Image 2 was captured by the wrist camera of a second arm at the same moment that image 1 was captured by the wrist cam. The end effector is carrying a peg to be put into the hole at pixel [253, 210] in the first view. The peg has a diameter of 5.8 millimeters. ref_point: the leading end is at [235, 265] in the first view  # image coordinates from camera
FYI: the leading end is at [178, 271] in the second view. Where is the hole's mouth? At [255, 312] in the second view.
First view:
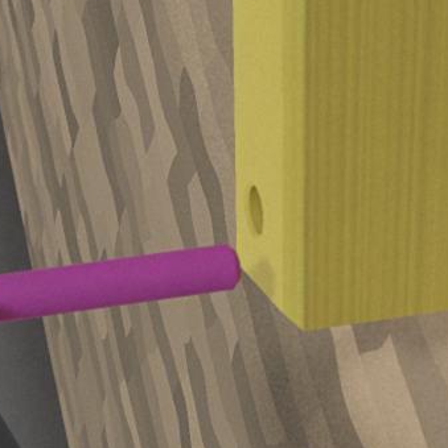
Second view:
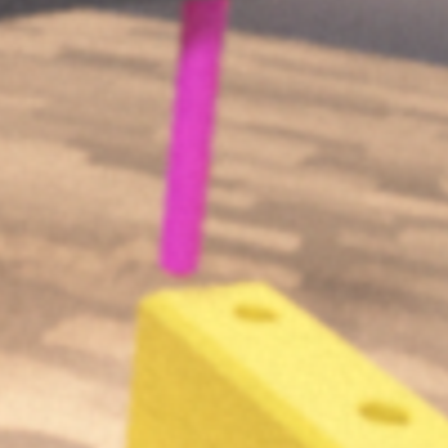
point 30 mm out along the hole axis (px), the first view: [27, 241]
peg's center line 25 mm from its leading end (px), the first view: [35, 293]
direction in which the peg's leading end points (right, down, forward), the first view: [0.99, -0.14, 0.08]
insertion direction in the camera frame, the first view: [0.99, -0.14, 0.08]
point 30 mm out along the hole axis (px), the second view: [281, 109]
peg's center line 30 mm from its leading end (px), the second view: [199, 60]
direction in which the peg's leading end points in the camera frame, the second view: [-0.07, 0.85, 0.53]
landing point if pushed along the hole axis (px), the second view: [173, 314]
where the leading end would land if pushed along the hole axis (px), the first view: [286, 258]
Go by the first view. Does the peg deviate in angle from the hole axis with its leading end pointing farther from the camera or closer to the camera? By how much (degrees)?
0°
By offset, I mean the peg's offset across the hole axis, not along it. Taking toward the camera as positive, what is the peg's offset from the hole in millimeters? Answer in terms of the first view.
10.4 mm
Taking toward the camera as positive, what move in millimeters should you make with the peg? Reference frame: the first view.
-10.4 mm
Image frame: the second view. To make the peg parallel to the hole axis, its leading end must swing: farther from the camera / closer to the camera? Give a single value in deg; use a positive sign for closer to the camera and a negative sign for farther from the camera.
0
